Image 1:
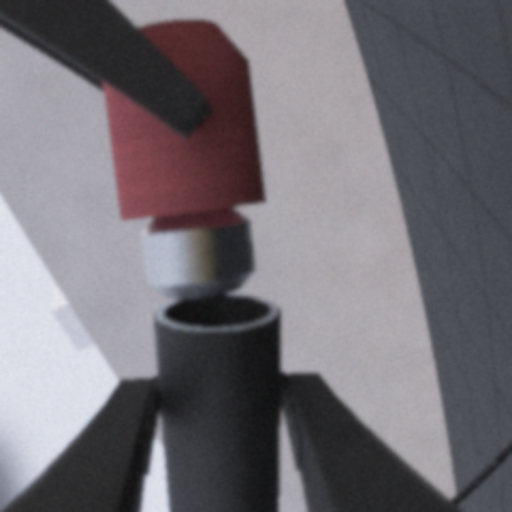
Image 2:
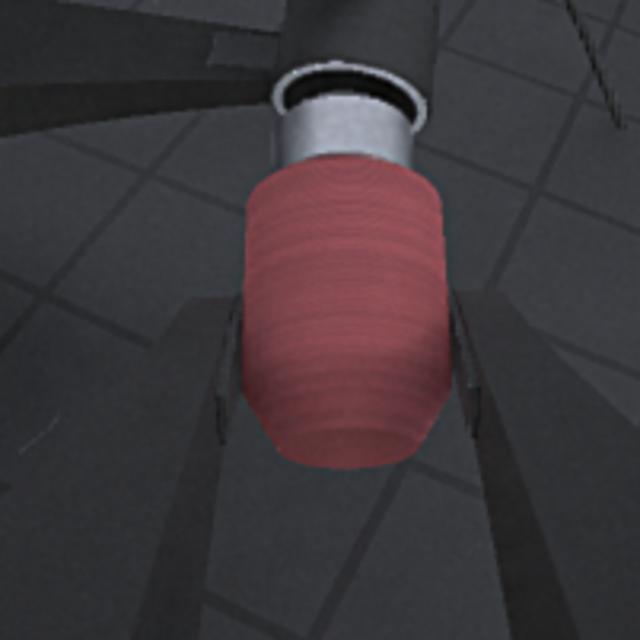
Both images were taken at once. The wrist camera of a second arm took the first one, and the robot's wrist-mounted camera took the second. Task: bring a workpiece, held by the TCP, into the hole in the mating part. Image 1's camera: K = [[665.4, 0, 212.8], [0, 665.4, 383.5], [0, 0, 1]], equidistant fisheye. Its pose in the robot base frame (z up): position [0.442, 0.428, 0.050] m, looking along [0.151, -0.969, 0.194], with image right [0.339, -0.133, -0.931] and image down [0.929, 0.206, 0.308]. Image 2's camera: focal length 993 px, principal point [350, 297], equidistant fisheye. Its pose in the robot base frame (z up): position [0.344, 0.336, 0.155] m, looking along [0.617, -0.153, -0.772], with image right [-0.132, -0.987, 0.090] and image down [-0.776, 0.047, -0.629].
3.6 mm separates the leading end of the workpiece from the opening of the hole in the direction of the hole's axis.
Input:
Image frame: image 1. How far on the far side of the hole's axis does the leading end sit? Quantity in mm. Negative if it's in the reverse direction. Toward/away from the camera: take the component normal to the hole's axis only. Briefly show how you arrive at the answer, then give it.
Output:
Image 1: leading end at [203, 291], hole at [217, 310]
Image 2: leading end at [342, 120], hole at [349, 106]
Let g be the gap along the axis, d the offset away from image 1's camera, and s the offset to the right in image 1
s ≈ -2.2 mm
In image 1 it looks 3.3 mm out along the axis: 0.95 g + 0.31 d = 3.3
In image 2 it looks -0.7 mm across the axis (right is positive): 1.0 d + 0.09 s = -0.7
Solving: g = 3.6 mm, d = -0.5 mm
Answer: -0.5
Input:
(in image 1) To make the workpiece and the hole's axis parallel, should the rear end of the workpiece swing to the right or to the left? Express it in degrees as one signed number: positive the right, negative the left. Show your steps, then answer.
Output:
Leading end at [203, 291]
30 mm back along its center line: [181, 117]
If it were straight, that would be at [196, 115]
The difference has a component of 15.3 px to the left
At about 6.12 px/mm, that's 15.3 / 6.12 = 2.5 mm
Its rear end leans asin(2.5 / 30) = 5° that way, so its leading end points to the right
Answer: 5
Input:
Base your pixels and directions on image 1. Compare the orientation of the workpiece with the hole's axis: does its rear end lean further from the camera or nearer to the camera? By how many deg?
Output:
8° further
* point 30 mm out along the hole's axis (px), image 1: [210, 136]
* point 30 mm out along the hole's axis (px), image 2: [321, 311]
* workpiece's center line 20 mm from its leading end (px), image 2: [344, 252]
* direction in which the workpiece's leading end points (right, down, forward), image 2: [-0.02, -0.90, 0.43]
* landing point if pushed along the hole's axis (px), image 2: [345, 98]
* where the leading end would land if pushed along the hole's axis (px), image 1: [204, 311]
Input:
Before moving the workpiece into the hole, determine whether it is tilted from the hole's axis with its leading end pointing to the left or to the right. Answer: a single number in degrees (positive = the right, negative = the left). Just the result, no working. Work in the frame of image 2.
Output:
-7
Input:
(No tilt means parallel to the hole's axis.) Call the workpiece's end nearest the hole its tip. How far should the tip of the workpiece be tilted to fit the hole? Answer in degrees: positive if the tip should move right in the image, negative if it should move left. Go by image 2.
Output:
+7°
